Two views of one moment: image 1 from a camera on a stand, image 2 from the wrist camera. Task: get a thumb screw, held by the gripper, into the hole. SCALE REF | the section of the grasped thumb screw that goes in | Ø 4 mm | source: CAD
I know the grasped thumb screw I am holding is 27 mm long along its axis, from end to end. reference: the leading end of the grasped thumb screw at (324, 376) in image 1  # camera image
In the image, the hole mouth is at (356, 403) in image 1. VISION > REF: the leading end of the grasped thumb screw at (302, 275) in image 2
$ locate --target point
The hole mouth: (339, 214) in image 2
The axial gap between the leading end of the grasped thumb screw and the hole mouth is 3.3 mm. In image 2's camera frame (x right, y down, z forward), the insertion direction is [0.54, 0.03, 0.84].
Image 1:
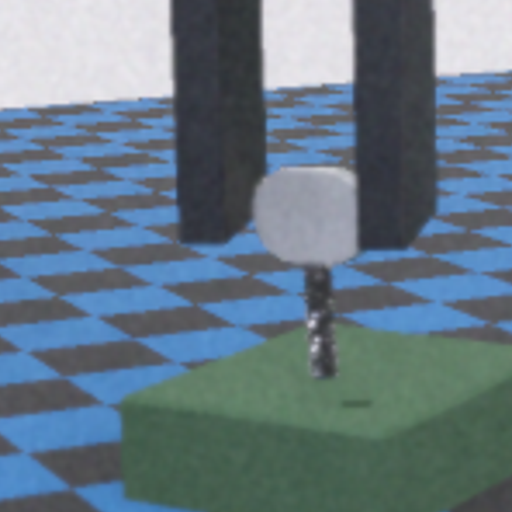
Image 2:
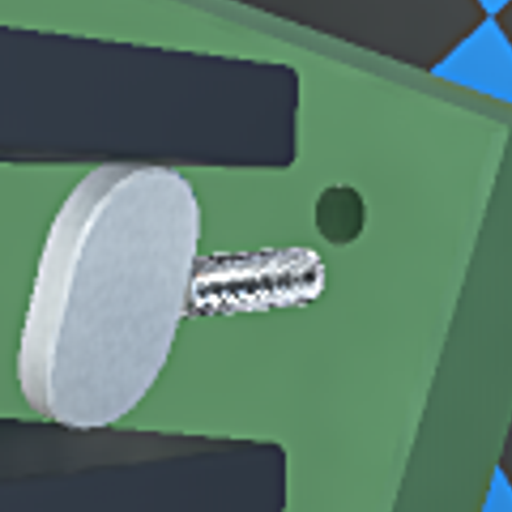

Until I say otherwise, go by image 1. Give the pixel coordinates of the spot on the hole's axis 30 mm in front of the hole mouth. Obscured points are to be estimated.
(353, 171)
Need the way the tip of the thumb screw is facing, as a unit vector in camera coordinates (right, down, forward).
[0.07, 0.98, 0.19]
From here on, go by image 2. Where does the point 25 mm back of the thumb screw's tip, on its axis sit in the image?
(68, 299)
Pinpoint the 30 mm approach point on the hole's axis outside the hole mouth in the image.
(62, 205)
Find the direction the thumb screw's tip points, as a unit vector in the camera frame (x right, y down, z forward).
[0.54, -0.02, 0.84]
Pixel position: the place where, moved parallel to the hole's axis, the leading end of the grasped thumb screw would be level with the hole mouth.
(328, 275)
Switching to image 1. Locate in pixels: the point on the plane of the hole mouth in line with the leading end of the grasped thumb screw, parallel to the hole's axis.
(324, 400)
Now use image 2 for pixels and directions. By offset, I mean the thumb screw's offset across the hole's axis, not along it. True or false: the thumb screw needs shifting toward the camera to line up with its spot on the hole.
True
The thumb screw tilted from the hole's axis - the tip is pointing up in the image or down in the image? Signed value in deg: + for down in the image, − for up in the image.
-3
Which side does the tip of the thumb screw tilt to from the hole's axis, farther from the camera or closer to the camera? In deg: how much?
0°
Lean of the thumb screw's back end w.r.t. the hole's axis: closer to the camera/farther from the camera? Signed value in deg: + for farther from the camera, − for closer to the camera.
0
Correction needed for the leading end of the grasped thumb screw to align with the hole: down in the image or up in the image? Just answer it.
Up
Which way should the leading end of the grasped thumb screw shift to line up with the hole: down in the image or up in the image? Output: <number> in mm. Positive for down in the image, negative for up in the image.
-4.3
